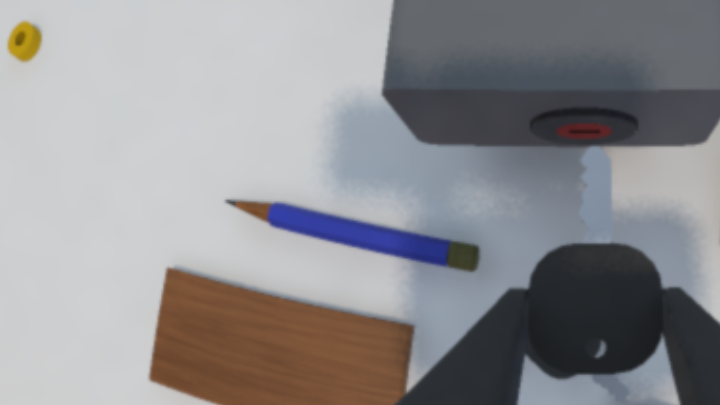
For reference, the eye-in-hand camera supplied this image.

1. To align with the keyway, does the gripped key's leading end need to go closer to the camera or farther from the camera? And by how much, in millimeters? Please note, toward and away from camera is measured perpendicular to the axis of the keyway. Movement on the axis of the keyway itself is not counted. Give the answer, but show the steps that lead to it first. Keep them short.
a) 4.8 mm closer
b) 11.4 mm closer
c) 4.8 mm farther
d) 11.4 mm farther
Tip at (594, 147), keyway at (584, 131)
Gap along the axis ≈ 6.9 mm
Pushed straight in, it lands at (594, 116)
Its miss has a component of 15.1 px closer to the camera
Scale that way ≈ 1.32 px/mm
Offset = 15.1 / 1.32 = 11.4 mm
=> d
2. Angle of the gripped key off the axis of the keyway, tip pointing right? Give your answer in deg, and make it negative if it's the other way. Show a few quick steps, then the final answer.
Tip at (594, 147)
30 mm back along its center line: (595, 291)
If it were straight, that would be at (595, 291)
The difference has a component of 0.0 px left
At about 5.05 px/mm, that's 0.0 / 5.05 = 0.0 mm
Its tail end leans asin(0.0 / 30) = 0° that way
=> 0
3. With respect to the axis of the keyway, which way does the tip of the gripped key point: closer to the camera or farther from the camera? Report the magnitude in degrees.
0°
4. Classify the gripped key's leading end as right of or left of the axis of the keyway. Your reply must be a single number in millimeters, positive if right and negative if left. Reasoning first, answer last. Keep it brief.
Tip at (594, 147), keyway at (584, 131)
Gap along the axis ≈ 6.9 mm
Pushed straight in, it lands at (594, 116)
Its miss has a component of 10.0 px right
Scale that way ≈ 4.54 px/mm
Offset = 10.0 / 4.54 = 2.2 mm
=> 2.2
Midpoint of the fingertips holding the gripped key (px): (594, 304)
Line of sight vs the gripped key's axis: 75°
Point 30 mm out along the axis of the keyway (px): (584, 262)
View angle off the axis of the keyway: 74°
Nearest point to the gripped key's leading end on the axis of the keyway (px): (584, 160)
